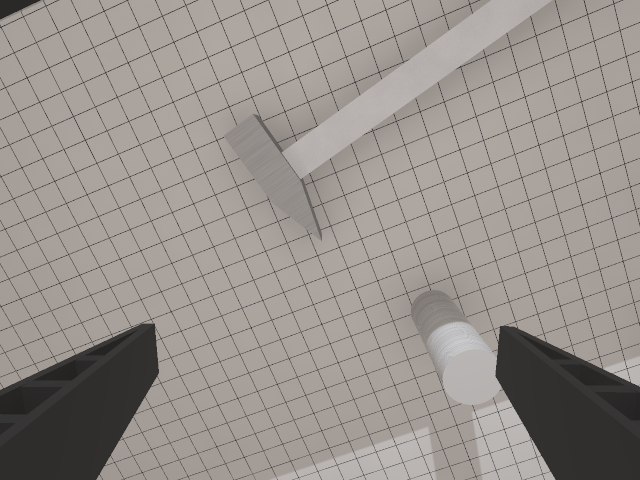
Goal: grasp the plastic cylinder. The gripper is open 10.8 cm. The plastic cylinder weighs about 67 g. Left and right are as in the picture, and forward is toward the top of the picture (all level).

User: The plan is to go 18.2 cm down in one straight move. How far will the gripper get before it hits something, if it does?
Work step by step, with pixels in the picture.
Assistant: Path of the gripper's tip: (326, 349) to (326, 231)
Height above the table: 17.6 cm to -0.6 cm
After 17.7 cm, a finger hits the table at (404, 221).
Answer: About 17.7 cm
